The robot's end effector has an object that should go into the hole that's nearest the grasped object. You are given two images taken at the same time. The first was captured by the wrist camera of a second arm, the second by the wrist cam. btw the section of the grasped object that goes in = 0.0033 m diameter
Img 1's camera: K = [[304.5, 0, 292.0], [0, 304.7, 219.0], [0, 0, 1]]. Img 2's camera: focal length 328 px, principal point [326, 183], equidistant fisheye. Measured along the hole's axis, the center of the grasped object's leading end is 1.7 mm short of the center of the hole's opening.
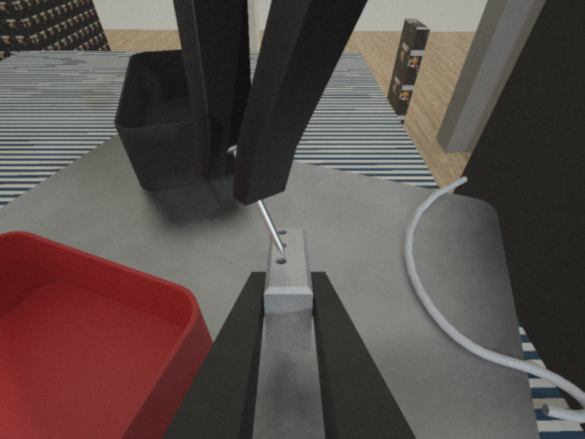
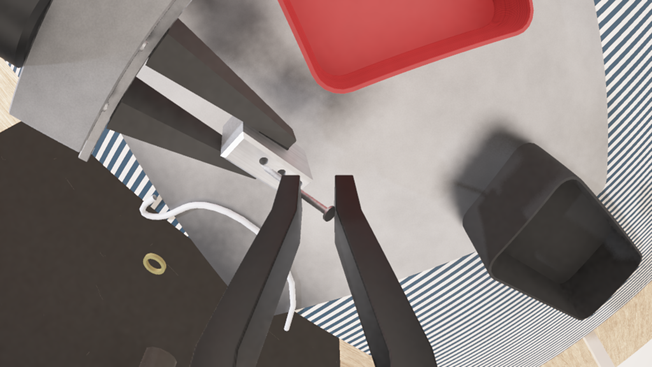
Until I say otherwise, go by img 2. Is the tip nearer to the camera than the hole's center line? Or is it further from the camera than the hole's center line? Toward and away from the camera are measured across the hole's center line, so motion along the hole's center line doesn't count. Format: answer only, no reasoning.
Further
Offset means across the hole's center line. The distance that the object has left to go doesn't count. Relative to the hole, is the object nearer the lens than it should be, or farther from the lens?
Farther
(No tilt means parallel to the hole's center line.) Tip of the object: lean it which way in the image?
Right
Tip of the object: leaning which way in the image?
Left
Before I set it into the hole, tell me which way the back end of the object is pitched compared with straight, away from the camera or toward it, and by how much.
Toward the camera by 3°
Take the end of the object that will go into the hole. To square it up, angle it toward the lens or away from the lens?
Toward the lens
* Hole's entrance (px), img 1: [281, 261]
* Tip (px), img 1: [285, 257]
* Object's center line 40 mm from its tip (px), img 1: [244, 168]
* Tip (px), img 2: [261, 164]
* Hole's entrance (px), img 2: [263, 161]
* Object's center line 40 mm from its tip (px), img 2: [315, 203]
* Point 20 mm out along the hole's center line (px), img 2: [266, 186]
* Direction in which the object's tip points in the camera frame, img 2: [-0.70, -0.45, 0.55]
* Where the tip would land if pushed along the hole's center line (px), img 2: [261, 162]
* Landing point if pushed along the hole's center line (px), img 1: [285, 261]
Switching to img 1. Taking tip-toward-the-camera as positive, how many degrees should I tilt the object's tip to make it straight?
-22 degrees
